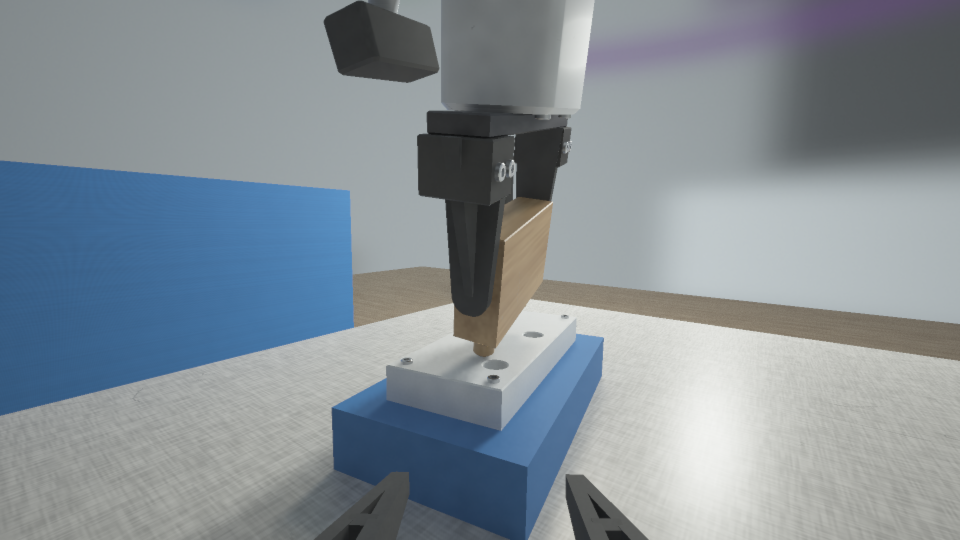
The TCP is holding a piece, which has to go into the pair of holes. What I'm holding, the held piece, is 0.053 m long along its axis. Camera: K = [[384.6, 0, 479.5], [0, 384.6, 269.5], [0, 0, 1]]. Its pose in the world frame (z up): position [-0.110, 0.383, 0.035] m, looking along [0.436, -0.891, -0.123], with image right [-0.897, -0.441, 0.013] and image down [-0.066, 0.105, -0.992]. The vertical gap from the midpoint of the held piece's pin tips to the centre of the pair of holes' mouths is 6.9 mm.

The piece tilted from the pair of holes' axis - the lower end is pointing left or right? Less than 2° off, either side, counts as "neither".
left
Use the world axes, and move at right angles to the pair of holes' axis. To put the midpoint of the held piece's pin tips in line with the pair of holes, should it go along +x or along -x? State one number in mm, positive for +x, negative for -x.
-9.6
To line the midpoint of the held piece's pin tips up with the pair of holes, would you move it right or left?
right
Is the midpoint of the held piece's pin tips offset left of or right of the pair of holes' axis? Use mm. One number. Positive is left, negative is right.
6.4
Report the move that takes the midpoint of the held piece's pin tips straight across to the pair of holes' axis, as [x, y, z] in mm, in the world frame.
[-9.6, 7.0, 0.0]
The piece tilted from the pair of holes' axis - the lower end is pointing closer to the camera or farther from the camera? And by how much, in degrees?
farther, 16°
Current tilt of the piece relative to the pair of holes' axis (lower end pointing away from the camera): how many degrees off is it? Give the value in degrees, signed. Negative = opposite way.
16
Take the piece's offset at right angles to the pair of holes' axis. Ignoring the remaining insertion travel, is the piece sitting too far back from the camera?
Yes.
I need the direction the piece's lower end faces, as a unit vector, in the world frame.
[0.16, -0.23, -0.96]
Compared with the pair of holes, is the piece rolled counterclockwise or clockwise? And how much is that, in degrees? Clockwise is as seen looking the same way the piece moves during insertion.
counterclockwise, 3°
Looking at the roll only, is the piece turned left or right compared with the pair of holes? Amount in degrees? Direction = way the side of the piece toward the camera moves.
right, 3°
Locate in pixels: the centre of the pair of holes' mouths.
(516, 347)
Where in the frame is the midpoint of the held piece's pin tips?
(502, 325)
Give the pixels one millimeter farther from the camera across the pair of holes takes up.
0.7
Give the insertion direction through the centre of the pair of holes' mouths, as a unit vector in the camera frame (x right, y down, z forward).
[-0.01, 0.99, 0.12]
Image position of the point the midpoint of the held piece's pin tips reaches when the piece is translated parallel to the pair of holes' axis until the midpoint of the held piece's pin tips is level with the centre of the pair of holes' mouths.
(502, 340)
